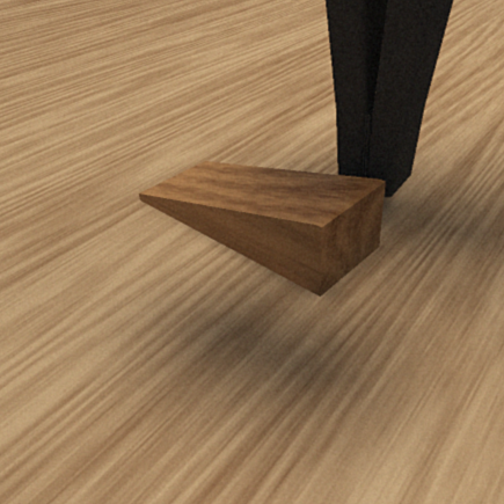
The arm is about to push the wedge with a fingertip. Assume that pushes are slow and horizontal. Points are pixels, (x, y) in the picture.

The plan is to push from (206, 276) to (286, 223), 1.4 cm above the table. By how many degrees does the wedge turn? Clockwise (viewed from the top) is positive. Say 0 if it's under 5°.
-15
